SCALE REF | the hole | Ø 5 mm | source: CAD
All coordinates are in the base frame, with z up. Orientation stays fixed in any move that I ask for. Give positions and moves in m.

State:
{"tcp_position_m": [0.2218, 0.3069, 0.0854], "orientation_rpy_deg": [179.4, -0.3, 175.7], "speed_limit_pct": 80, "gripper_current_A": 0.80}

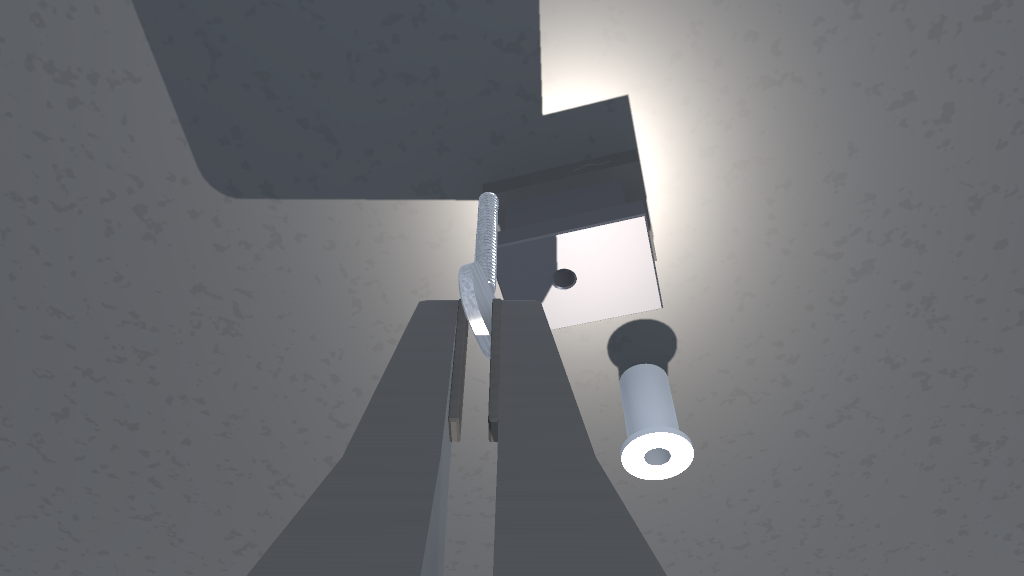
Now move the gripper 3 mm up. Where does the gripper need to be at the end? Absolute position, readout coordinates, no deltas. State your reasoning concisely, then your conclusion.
Now at [0.2218, 0.3069, 0.0854]
Move by [0.0000, 0.0000, 0.0030]
x: 0.2218 + 0.0000 = 0.2218
y: 0.3069 + 0.0000 = 0.3069
z: 0.0854 + 0.0030 = 0.0884
So: [0.2218, 0.3069, 0.0884]
